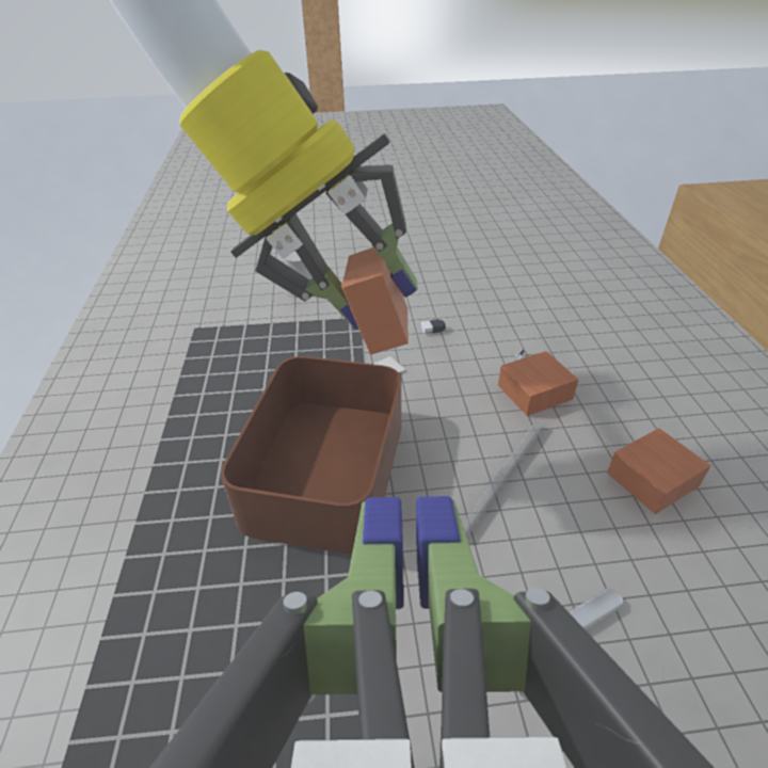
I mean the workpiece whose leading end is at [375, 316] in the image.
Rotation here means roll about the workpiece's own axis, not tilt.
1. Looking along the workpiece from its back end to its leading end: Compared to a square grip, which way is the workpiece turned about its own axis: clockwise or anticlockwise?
anticlockwise
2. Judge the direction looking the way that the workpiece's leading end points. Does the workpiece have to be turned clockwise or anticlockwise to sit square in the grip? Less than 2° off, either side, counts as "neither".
clockwise
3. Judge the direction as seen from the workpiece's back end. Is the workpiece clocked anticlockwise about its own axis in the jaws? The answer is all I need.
yes
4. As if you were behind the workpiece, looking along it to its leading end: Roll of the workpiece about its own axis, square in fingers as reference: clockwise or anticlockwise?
anticlockwise
